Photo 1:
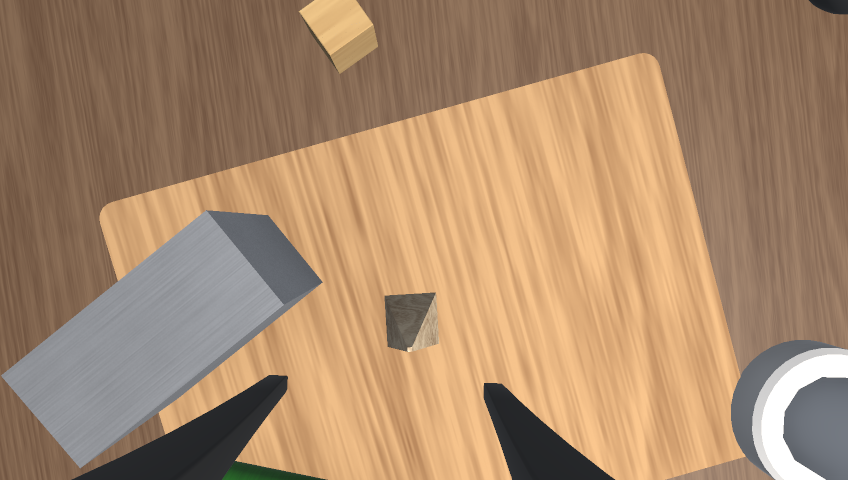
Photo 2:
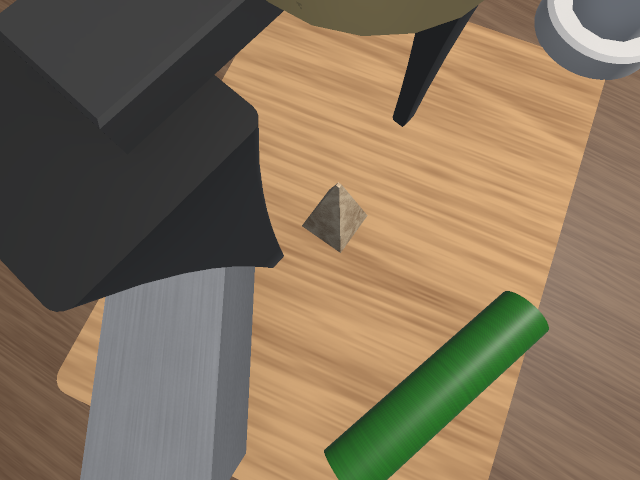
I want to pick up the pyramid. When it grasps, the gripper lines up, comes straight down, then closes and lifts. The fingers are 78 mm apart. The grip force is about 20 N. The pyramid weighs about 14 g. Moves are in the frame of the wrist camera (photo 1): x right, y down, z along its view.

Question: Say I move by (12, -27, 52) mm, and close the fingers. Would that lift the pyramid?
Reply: No.
